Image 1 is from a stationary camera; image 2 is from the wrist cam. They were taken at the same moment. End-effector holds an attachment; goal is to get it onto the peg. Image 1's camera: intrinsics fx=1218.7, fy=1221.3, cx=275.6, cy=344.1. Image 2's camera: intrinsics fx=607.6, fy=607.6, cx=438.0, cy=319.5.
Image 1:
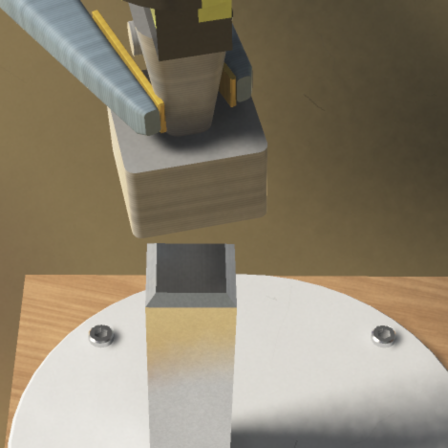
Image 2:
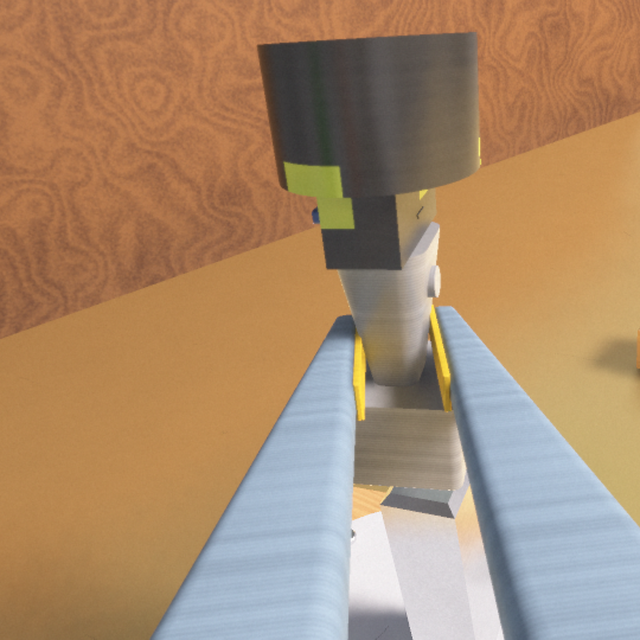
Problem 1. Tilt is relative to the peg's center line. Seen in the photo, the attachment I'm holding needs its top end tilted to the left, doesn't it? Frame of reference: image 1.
No
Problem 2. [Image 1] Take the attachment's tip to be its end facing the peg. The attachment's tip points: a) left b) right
b
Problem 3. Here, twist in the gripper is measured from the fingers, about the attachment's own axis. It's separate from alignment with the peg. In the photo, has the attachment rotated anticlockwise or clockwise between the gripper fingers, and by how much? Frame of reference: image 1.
It has rotated 15° clockwise between the fingers.
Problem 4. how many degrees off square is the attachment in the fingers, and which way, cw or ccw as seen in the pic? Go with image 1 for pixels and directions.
15° cw
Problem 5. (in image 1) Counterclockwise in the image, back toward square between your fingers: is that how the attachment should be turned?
Yes
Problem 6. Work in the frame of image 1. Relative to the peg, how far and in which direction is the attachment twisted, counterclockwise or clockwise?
It's twisted 11° counterclockwise.
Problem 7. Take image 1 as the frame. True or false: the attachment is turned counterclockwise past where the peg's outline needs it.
True
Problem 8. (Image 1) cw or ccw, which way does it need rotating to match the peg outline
cw
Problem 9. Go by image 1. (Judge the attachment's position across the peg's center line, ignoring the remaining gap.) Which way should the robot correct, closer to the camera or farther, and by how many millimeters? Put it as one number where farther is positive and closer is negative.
-8 mm
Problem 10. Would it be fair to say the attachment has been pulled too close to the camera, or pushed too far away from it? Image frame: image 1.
pushed
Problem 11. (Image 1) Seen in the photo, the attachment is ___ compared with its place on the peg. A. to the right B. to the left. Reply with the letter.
B
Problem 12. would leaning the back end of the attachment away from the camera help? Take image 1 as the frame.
yes
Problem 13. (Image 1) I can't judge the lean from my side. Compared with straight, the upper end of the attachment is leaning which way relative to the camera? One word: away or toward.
toward
